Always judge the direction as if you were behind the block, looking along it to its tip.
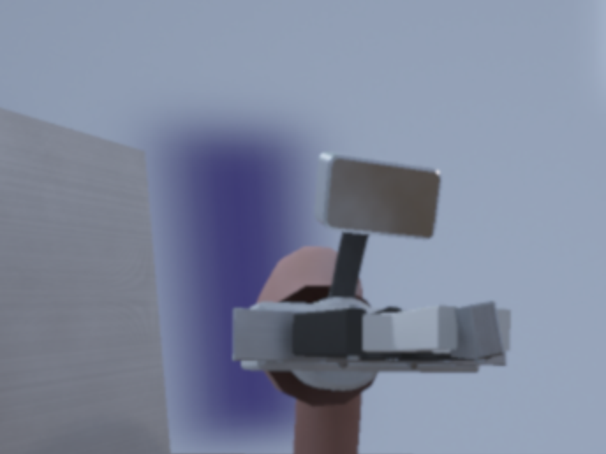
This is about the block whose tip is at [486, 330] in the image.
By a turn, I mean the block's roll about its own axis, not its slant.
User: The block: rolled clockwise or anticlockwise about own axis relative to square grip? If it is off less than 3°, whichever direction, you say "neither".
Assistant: clockwise
